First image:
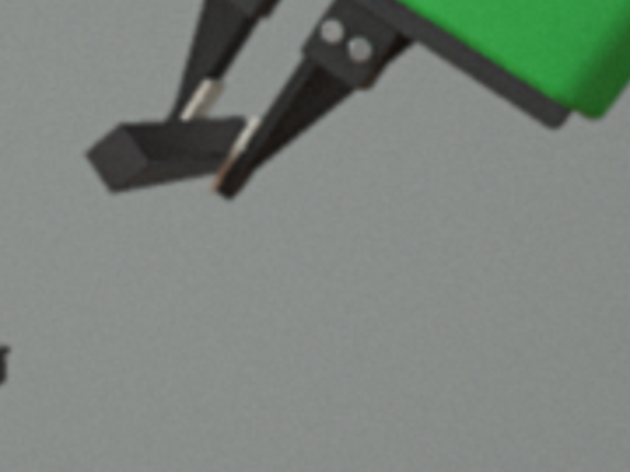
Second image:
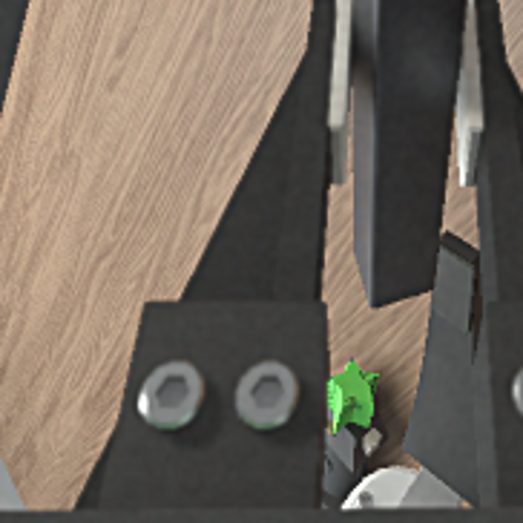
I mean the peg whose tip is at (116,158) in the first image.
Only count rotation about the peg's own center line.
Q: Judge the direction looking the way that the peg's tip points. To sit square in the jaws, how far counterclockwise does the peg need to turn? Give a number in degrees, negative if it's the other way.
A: -18
